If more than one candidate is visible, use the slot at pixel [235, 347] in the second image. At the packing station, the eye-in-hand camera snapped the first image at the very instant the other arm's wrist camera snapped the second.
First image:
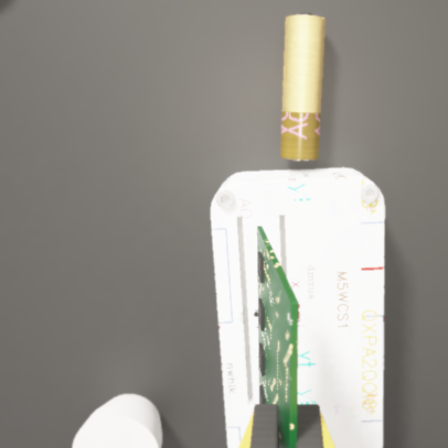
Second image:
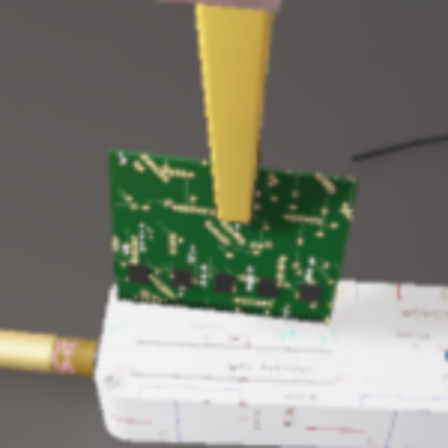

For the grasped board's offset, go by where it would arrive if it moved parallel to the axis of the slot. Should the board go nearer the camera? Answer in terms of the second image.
No
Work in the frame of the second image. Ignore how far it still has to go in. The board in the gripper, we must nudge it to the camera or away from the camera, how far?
Away from the camera, 8.1 mm.
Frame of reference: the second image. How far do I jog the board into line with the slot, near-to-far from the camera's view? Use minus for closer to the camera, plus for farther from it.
+8.1 mm
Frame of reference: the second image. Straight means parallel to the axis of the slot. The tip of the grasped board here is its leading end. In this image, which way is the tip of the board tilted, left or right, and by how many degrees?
Left, 3.4 degrees
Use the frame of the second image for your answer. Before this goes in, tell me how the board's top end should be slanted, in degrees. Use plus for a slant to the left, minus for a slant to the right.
+3.4°
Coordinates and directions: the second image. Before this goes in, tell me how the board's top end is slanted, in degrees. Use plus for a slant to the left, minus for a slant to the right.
-3.4°
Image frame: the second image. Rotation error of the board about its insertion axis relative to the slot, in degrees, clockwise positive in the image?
+2.1
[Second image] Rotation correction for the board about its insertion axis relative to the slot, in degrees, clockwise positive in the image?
-2.1
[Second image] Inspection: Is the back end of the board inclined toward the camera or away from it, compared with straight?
The back end is inclined 8.3° away from the camera.
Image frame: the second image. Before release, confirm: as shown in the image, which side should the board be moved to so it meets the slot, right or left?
Right
